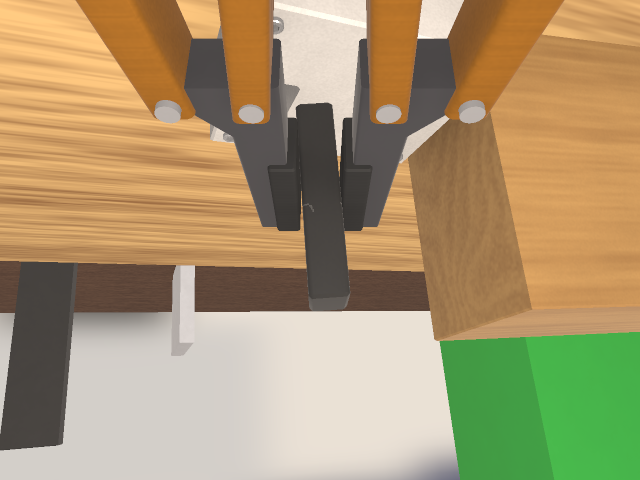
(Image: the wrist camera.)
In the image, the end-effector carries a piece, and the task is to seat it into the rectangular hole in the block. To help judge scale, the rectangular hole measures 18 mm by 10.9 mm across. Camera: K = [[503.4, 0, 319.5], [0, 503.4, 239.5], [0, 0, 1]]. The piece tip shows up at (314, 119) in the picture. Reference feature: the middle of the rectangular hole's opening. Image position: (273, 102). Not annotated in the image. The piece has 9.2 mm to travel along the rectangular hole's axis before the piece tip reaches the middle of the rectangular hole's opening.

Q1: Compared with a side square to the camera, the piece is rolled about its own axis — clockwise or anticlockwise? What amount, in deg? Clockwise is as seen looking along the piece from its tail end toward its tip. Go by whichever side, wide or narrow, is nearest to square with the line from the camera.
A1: 2° clockwise

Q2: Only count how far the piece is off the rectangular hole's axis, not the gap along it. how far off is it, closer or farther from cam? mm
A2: closer, 4 mm

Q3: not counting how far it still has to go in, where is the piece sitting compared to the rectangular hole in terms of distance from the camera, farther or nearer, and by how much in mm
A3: nearer, 4 mm

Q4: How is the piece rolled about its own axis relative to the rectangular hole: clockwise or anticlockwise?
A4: Anticlockwise

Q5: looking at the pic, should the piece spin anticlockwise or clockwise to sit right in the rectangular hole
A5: clockwise

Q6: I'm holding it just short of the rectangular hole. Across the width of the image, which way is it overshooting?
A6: To the right.

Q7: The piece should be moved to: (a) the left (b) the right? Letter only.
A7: a
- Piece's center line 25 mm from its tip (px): (320, 202)
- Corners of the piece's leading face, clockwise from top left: (298, 104), (329, 102), (327, 132), (300, 134)
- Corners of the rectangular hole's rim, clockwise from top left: (263, 80), (301, 86), (282, 121), (248, 116)
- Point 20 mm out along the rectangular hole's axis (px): (277, 164)
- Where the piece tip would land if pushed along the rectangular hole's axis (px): (311, 90)
